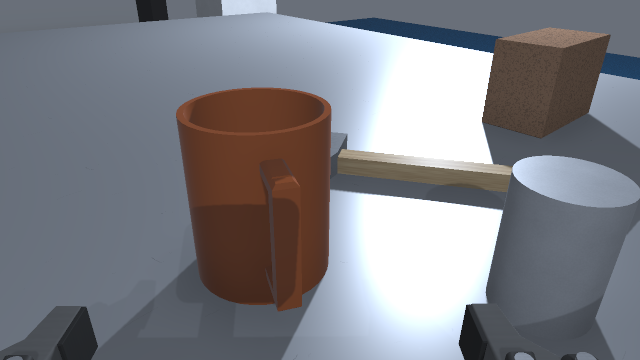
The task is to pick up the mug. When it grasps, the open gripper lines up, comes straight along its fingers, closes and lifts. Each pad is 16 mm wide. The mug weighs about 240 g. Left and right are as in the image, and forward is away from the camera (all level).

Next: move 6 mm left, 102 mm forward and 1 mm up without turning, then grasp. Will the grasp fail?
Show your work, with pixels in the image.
Open fingertips: [174, 171] and [393, 171]
Their height above the table: 75 mm
Way in: clear.
The fingers overlap it by 38 mm from their tips.
Width at the pads: 41 mm
Once gripped, the pads press on it head-on.
Weight: about 240 g
Center of mass: [262, 206]
The pads can hold that.
Answer: No.

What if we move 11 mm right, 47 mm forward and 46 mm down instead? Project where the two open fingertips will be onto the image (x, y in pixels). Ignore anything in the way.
[190, 325] and [441, 324]
